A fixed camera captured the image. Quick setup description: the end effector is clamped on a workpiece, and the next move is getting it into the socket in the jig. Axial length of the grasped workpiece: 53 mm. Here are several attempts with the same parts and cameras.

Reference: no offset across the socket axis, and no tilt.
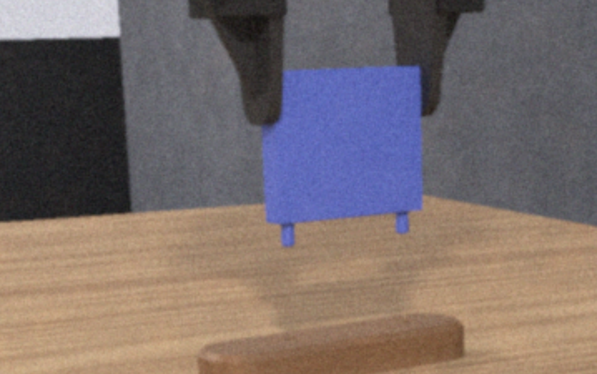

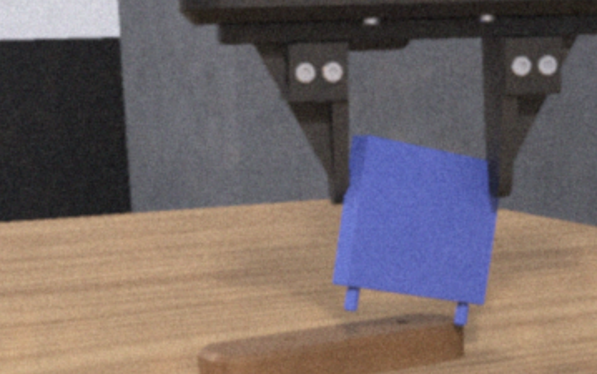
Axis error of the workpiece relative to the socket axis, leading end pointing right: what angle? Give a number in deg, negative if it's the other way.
-9.6

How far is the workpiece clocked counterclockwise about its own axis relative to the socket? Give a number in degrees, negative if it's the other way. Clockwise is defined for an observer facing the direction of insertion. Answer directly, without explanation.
0.7

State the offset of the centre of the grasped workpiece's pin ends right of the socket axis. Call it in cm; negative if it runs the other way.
1.8
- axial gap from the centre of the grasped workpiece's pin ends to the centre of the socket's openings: 0.5 cm

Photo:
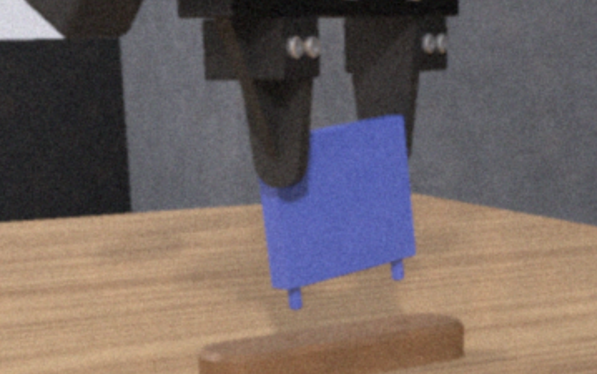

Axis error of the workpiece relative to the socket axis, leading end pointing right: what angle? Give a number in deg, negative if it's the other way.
4.3

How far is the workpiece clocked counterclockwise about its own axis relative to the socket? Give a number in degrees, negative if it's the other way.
7.5

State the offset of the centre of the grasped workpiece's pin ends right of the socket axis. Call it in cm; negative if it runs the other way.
0.0
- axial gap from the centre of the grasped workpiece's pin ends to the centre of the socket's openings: 1.2 cm

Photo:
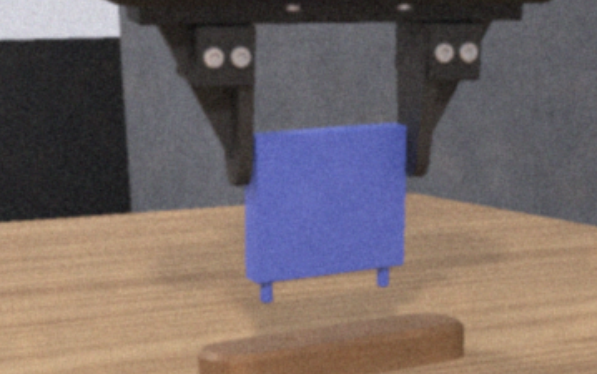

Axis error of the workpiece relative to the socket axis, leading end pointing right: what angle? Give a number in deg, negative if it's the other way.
-2.5

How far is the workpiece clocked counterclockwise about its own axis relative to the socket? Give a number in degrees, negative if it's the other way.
-2.7

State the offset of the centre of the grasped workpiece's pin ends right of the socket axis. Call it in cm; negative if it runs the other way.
-0.7
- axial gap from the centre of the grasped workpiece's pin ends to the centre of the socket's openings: 1.1 cm
